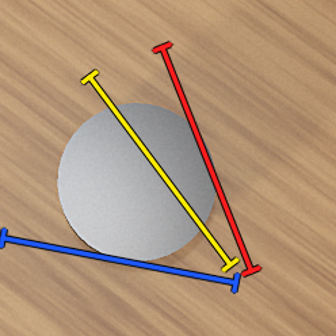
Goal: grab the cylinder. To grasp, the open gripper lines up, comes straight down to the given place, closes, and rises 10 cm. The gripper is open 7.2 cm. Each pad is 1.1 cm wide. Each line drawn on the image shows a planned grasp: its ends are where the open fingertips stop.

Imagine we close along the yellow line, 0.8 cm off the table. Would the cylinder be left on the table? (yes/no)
no
